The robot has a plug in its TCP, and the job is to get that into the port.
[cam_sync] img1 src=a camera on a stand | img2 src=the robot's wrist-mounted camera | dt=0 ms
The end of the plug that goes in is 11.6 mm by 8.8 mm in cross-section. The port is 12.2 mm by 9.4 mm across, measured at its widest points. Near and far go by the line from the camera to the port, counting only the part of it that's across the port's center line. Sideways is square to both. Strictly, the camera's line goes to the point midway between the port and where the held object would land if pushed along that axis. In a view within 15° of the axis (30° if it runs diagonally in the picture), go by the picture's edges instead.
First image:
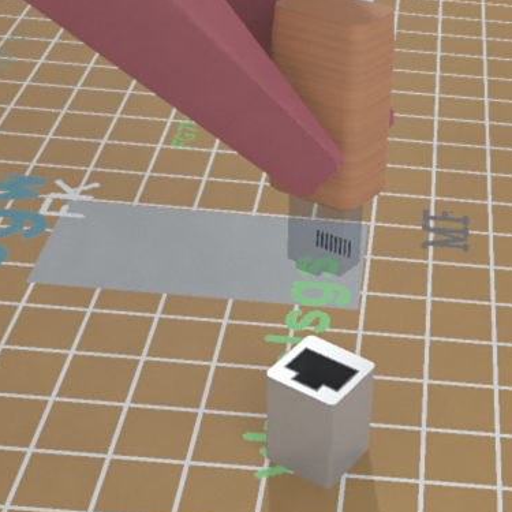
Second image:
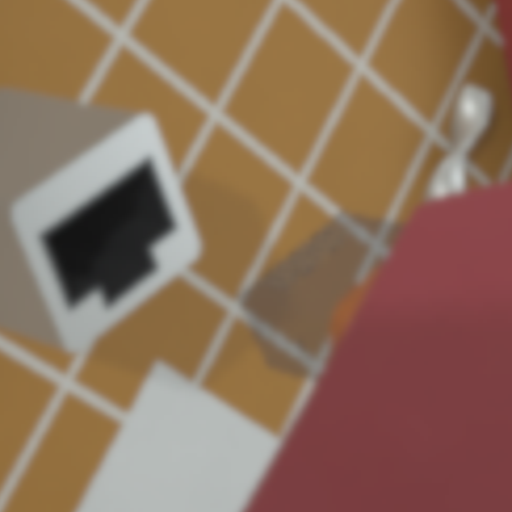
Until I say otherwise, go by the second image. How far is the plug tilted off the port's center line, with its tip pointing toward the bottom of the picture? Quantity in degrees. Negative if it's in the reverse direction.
1

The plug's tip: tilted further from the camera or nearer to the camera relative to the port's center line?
Further

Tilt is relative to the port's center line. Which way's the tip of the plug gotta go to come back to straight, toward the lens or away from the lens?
Toward
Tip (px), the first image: (323, 261)
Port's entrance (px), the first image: (321, 369)
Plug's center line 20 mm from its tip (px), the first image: (327, 162)
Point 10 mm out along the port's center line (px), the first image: (323, 328)
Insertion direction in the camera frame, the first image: [-0.08, 0.82, 0.57]
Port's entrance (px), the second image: (110, 231)
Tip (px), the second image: (303, 288)
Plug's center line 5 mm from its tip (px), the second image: (344, 297)
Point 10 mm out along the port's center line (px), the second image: (183, 250)
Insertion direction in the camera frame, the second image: [-0.77, -0.04, 0.63]
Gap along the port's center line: 25 mm
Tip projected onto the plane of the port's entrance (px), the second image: (104, 235)
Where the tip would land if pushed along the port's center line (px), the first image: (318, 367)

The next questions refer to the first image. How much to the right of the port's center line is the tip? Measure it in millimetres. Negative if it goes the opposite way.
-1
